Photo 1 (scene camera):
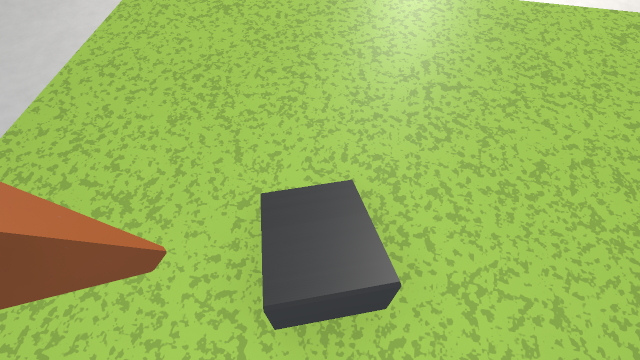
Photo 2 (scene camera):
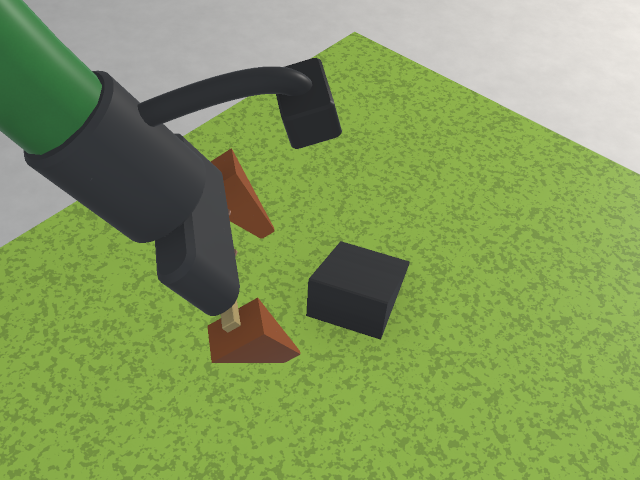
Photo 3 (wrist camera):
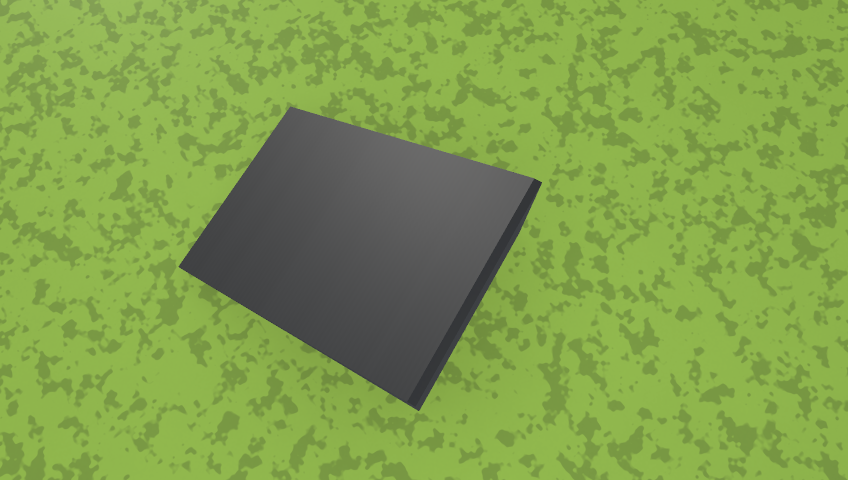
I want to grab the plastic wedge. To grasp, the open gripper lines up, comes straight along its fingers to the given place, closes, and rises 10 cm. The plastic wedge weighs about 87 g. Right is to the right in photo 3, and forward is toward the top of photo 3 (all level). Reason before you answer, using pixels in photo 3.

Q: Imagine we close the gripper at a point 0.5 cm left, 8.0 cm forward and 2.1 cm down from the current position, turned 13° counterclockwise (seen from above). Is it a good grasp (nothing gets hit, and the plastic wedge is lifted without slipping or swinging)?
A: Open fingertips: [228, 218] and [623, 129]
Their height above the table: 2.1 cm
Way in: clear.
The fingers overlap it by 2.8 cm from their tips.
They meet a corner or a slope.
That's too steep for friction to hold.
Answer: No
